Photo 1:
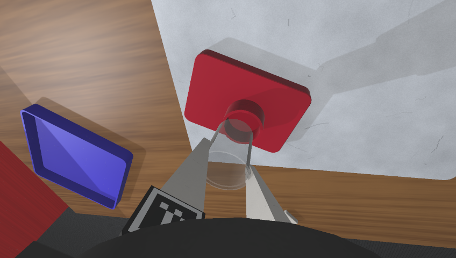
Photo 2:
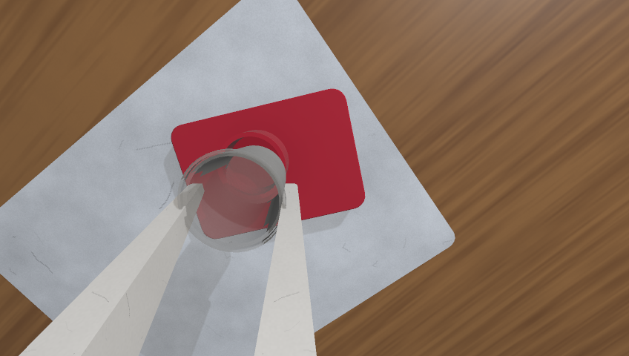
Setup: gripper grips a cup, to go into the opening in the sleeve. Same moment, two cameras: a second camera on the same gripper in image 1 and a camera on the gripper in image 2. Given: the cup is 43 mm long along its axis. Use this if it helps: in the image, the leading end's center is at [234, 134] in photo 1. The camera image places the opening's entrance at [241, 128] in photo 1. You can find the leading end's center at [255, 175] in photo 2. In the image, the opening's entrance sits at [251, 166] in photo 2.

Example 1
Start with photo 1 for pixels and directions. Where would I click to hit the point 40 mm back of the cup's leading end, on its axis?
[223, 168]

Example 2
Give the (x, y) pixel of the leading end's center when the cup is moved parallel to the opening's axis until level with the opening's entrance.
[238, 123]

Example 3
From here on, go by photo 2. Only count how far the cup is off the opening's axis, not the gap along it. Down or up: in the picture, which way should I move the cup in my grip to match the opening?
up

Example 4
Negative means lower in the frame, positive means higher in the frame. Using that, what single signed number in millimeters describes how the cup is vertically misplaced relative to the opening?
-2 mm

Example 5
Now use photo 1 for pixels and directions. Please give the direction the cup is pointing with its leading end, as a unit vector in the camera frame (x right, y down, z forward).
[0.22, -0.57, 0.79]

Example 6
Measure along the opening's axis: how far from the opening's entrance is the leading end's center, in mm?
16 mm

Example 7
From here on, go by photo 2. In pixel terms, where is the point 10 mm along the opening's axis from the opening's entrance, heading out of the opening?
[247, 170]

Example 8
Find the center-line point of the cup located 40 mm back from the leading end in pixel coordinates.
[234, 200]

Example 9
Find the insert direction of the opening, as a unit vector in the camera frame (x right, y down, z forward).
[-0.01, -0.22, 0.97]

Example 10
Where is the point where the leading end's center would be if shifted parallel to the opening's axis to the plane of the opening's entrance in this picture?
[261, 169]

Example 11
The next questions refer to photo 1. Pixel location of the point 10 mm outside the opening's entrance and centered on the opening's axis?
[240, 134]

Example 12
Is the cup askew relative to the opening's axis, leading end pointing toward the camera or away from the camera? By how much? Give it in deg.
0°
